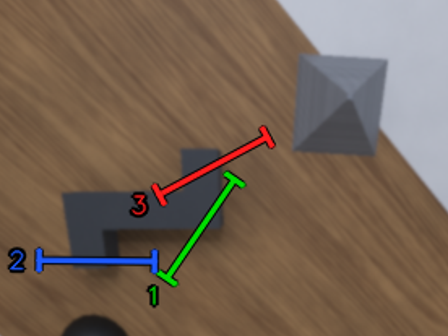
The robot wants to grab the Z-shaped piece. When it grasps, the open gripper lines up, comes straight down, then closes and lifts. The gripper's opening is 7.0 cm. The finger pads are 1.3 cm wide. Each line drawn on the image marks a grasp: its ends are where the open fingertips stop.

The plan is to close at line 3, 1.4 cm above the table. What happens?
A finger hits the Z-shaped piece on the way in.
